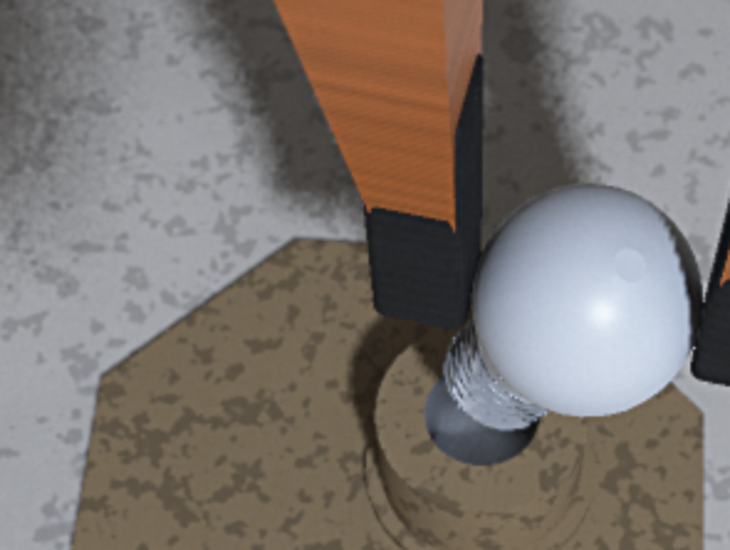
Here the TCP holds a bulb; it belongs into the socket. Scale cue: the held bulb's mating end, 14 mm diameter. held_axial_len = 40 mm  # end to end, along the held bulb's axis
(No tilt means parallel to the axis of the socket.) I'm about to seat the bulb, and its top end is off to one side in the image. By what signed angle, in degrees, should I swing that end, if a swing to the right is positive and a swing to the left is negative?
-16.7°
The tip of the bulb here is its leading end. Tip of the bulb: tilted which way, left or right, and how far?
16.7° to the left
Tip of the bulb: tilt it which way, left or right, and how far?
16.7° to the right
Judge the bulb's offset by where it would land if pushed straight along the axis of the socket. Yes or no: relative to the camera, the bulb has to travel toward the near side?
No
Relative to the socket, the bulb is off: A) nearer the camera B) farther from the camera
A
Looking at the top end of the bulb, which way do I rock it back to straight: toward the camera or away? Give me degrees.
Away from the camera, 13.2°
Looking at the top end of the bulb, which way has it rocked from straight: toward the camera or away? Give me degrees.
Toward the camera, 13.2°
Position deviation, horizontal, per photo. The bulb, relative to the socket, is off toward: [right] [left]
Right
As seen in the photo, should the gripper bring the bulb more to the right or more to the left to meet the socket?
It should bring it more to the left.
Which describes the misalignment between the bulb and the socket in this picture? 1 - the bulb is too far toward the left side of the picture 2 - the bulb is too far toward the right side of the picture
2
